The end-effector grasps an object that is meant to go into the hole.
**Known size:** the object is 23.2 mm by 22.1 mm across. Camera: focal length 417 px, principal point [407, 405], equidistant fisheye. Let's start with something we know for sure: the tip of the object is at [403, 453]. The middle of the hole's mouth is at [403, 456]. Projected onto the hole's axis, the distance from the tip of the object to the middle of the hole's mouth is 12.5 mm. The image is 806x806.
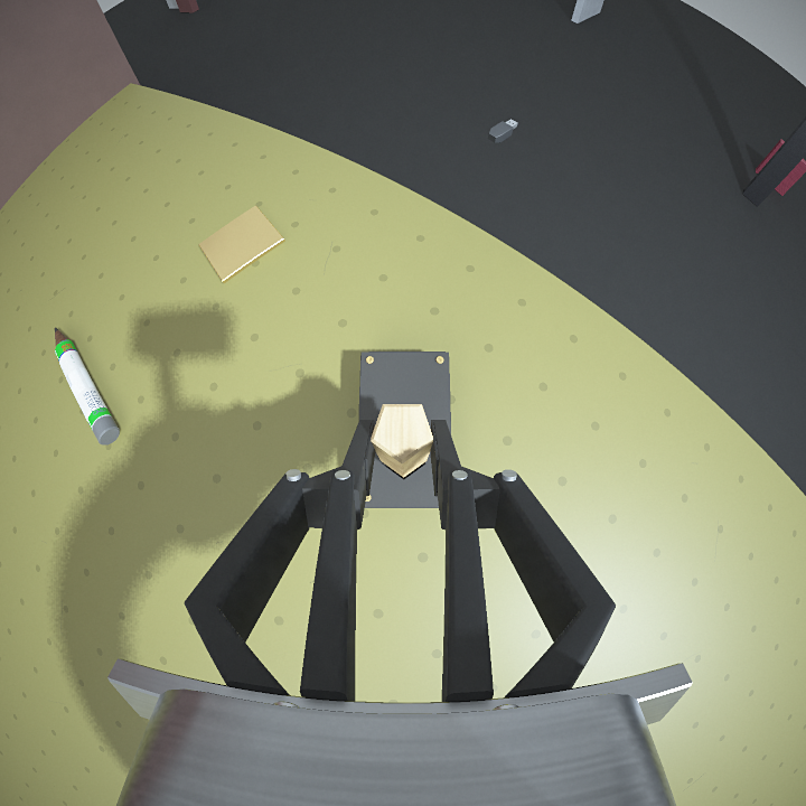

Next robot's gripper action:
It's lined up and straight, so slide it straight in.
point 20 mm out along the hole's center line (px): [403, 451]
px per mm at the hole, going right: 1.9
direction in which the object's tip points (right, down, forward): [0.00, 0.25, 0.97]
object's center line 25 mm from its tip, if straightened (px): [403, 446]
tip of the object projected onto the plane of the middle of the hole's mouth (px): [403, 456]
